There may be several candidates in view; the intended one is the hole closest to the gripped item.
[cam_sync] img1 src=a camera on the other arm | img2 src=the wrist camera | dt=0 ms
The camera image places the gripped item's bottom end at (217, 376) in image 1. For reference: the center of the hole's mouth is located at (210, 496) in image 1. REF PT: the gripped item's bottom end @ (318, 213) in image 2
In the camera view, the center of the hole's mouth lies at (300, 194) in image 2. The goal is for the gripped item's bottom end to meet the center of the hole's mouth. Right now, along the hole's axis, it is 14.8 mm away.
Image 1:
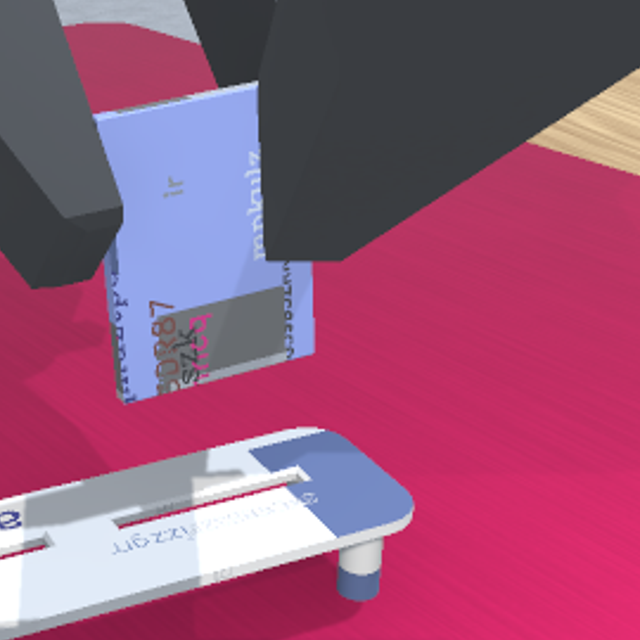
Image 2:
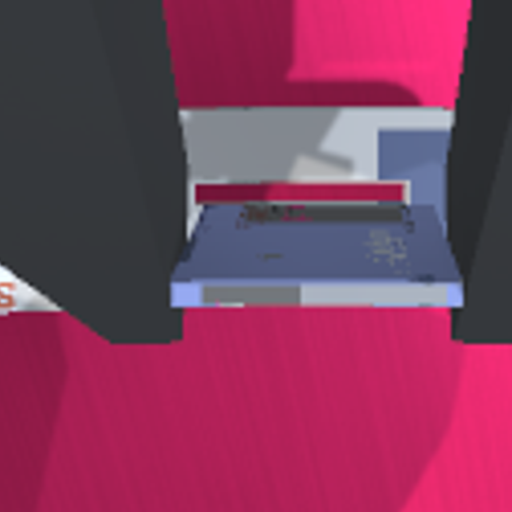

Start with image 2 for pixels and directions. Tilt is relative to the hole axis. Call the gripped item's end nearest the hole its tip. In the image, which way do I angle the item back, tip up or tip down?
Tip up
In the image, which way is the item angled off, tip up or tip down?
Tip down
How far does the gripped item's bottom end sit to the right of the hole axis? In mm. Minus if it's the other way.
+1.7
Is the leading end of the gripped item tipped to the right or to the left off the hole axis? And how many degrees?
right, 2°
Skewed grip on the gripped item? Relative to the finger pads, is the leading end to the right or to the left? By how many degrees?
right, 1°
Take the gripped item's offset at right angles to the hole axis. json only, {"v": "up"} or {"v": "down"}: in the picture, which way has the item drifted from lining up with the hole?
{"v": "up"}
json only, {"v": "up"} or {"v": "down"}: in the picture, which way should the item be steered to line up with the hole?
{"v": "down"}
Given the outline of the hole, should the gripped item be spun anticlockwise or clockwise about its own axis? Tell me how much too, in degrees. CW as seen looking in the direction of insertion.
0°
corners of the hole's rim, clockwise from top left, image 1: (111, 516), (296, 468), (306, 478), (119, 526)
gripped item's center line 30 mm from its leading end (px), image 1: (200, 114)
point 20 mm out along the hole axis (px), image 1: (211, 344)
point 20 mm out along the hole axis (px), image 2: (303, 246)
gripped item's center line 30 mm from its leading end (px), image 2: (316, 287)
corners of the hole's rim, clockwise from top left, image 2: (194, 185), (405, 183), (405, 204), (195, 206)
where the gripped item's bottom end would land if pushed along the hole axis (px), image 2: (315, 178)
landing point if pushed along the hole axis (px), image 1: (216, 486)
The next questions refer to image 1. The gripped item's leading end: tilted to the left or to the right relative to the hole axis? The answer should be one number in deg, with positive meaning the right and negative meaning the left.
+4
